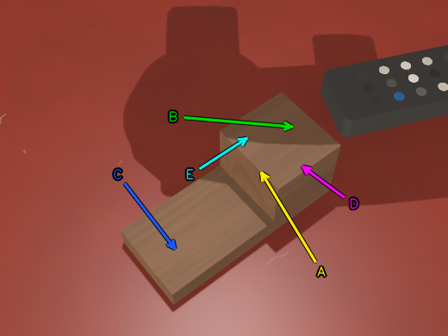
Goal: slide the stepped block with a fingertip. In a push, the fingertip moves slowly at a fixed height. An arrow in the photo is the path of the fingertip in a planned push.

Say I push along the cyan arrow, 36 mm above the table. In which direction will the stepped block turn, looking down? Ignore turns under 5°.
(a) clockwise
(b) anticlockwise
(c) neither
a
